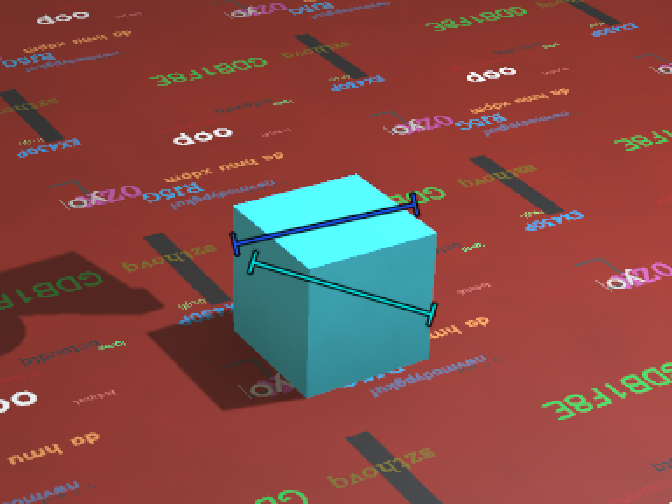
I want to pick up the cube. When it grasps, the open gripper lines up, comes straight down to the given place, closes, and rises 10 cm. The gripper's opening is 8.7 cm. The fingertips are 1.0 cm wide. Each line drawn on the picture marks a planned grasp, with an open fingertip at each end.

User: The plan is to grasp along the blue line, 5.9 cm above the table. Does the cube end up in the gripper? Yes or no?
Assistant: Yes
